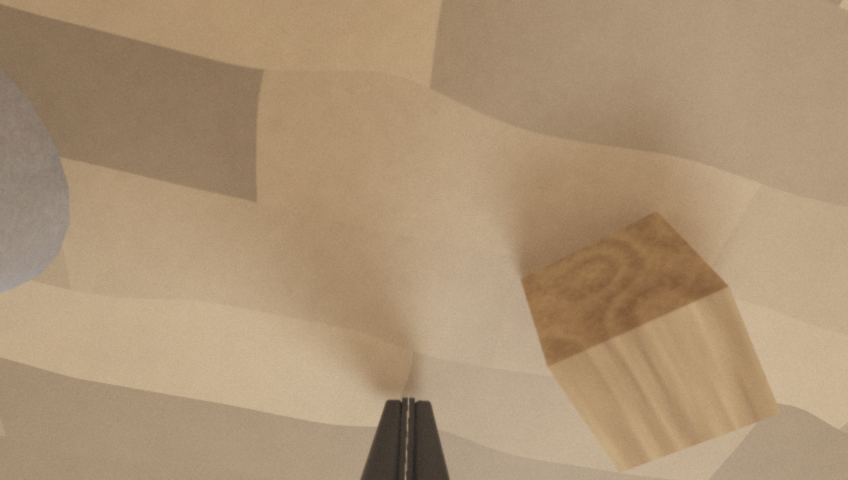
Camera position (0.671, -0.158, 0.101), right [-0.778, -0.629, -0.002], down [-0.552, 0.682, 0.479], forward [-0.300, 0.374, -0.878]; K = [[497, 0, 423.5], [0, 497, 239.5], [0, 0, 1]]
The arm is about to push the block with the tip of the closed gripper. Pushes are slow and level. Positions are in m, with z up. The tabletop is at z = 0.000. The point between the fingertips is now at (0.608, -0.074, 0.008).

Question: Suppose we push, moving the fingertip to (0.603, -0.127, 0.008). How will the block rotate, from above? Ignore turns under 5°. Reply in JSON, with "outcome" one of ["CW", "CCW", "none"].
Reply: {"outcome": "CW"}
